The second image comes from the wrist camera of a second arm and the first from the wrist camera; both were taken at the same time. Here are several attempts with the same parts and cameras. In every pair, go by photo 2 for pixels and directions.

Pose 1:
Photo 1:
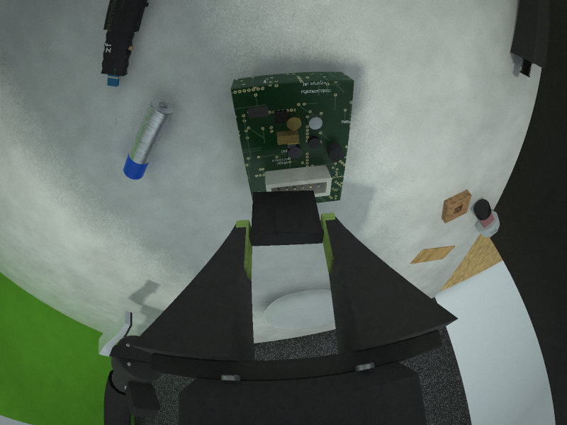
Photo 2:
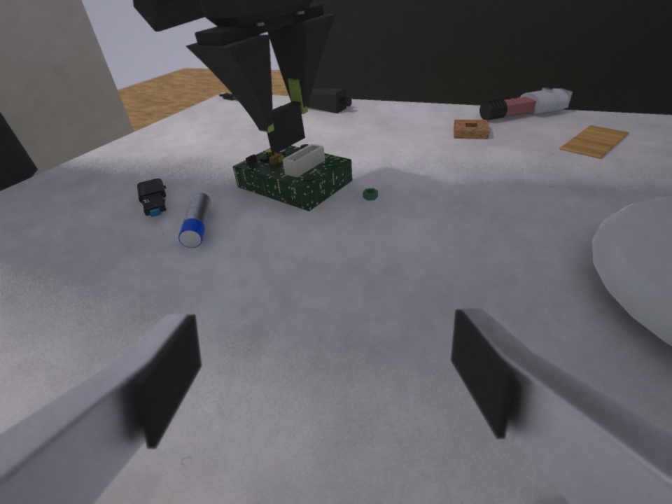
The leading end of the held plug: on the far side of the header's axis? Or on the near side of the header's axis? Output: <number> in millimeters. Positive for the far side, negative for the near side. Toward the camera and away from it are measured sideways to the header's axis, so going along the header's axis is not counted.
-3

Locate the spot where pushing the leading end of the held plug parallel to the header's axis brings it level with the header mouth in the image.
[290, 155]

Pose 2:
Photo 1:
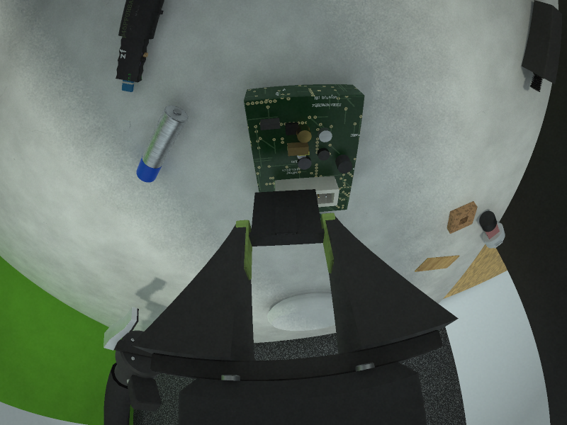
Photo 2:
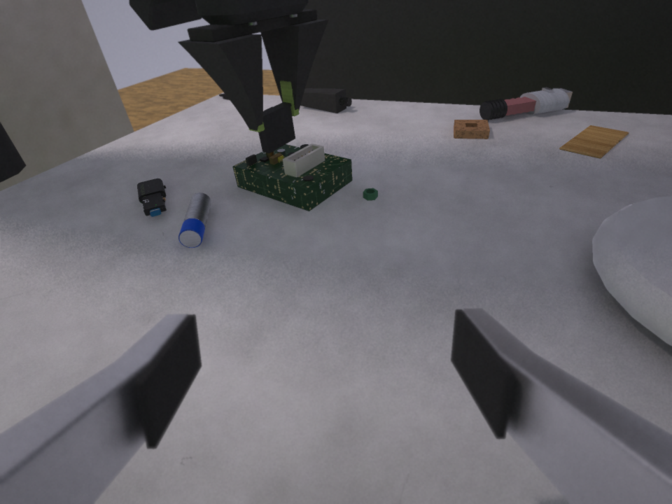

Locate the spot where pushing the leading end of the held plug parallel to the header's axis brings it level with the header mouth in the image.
[281, 155]

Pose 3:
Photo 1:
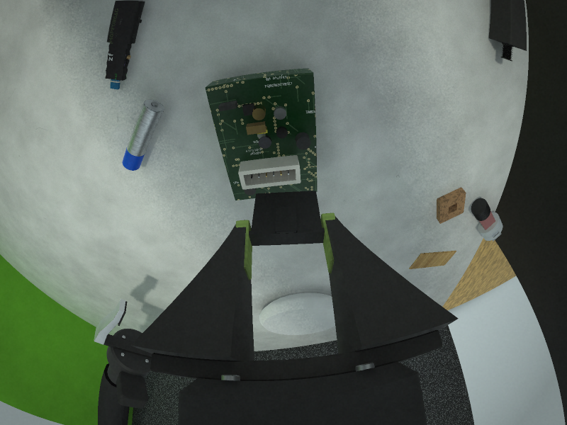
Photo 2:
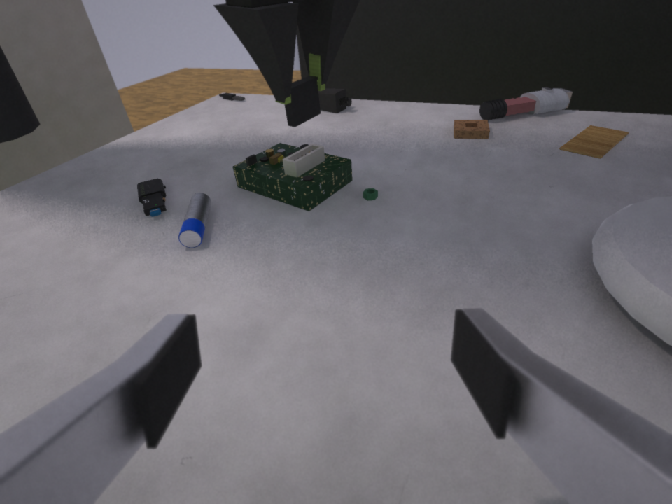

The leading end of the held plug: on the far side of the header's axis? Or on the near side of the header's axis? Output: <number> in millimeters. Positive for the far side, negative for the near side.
+8

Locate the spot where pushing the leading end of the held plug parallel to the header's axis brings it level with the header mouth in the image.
[308, 148]
